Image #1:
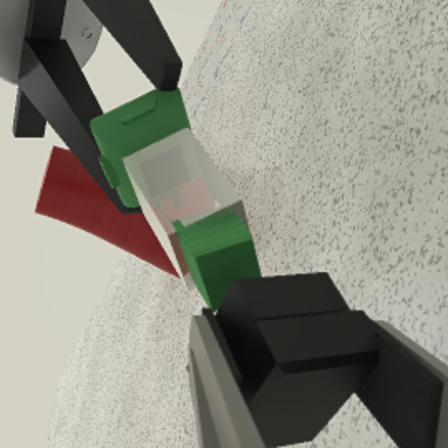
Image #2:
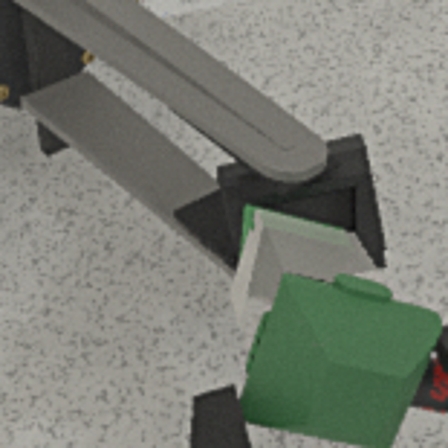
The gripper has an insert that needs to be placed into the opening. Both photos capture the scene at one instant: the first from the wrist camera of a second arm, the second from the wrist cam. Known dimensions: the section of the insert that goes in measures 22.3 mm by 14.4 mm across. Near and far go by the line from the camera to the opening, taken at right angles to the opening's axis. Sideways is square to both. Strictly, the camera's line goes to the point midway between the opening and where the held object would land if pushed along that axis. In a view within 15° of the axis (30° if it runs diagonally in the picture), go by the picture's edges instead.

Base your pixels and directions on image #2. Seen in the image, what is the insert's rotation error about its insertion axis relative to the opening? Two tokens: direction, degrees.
clockwise 31
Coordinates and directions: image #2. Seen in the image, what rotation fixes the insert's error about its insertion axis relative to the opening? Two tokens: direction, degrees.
anticlockwise 31
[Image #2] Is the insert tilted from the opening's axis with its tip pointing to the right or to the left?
Left
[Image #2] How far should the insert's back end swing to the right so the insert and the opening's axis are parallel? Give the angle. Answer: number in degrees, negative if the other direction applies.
-7
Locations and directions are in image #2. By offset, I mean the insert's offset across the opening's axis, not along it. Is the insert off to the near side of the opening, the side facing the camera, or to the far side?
near
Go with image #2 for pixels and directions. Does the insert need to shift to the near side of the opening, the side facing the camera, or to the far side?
far
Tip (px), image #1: [231, 273]
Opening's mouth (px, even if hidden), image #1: [253, 321]
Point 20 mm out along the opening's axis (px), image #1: [220, 258]
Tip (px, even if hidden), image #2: [283, 246]
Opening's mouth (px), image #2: [307, 236]
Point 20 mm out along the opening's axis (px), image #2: [314, 273]
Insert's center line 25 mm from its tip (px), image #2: [306, 294]
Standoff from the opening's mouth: 11 mm
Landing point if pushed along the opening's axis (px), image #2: [281, 227]
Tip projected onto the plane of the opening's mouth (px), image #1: [249, 308]
